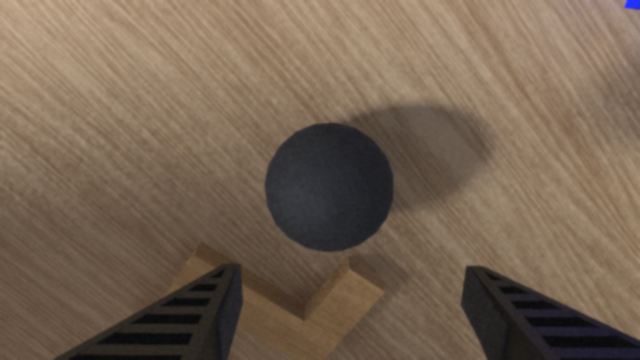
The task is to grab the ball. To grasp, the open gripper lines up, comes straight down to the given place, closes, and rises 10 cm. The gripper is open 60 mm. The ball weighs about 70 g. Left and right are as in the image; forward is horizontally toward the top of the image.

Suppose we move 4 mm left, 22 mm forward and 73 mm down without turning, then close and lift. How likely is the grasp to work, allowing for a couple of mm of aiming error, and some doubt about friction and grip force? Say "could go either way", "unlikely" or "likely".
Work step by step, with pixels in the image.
Open fingertips: (259, 139) and (403, 141)
Their height above the table: 47 mm
Way in: clear.
The fingers overlap it by 5 mm from their tips.
They meet a corner or a slope.
That's too steep for friction to hold.
Answer: unlikely

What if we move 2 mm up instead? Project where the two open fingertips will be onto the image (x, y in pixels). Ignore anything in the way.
(242, 288) and (467, 290)

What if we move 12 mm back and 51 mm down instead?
(266, 238) and (418, 239)

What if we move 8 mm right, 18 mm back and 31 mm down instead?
(283, 278) and (452, 279)

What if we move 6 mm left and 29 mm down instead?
(238, 235) and (416, 236)

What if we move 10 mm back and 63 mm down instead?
(269, 219) and (412, 220)

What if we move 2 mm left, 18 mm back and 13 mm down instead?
(246, 309) and (436, 310)
